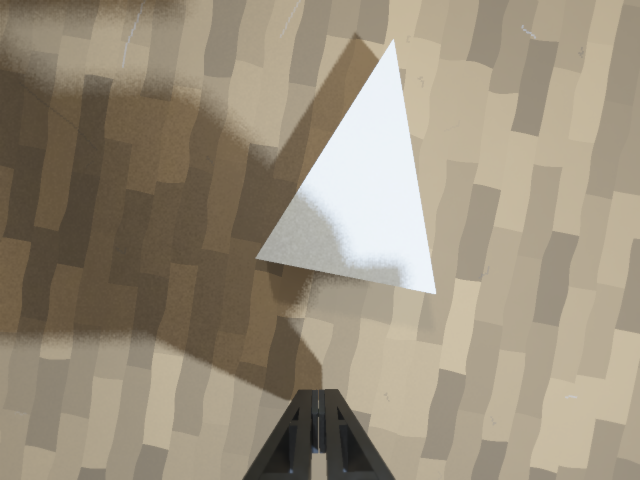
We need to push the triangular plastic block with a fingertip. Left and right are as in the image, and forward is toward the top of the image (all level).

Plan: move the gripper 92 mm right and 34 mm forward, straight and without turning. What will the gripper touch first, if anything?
Nothing
